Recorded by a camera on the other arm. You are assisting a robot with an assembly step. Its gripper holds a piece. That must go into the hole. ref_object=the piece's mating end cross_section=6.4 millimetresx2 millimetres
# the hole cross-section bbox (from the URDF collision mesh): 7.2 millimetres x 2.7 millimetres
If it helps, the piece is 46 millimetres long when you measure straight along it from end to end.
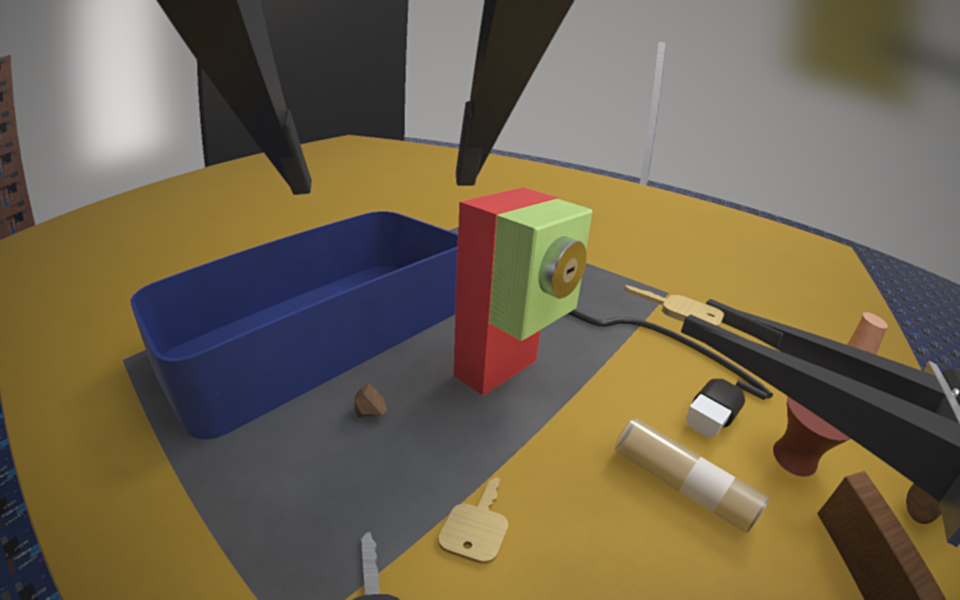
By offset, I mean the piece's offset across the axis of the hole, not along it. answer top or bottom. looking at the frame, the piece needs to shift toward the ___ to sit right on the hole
bottom

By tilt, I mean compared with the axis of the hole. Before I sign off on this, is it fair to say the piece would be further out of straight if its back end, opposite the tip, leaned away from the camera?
Yes

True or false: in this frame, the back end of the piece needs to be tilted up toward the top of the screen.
False

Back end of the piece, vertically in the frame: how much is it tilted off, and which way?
3°, up
